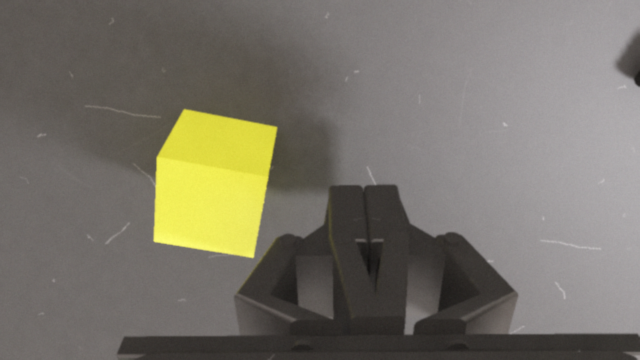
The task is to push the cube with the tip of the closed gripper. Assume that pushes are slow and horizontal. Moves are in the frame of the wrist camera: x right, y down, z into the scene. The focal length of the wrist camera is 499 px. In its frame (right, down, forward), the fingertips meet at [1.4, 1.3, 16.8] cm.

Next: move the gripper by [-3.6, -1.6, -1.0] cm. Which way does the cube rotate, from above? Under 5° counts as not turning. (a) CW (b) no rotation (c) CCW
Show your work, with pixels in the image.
The push goes from [362, 217] to [252, 169].
In the image, it goes mostly left.
The center of mass is at [217, 181]. Projected to the push's height, it's at [215, 190].
The push's line passes above the center of mass.
Pushing left, above the center of mass, turns it counterclockwise.
Answer: c

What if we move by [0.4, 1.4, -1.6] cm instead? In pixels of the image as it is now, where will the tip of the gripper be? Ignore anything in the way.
[379, 267]

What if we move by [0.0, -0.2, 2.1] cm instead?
[357, 209]

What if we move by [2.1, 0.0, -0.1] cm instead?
[424, 217]
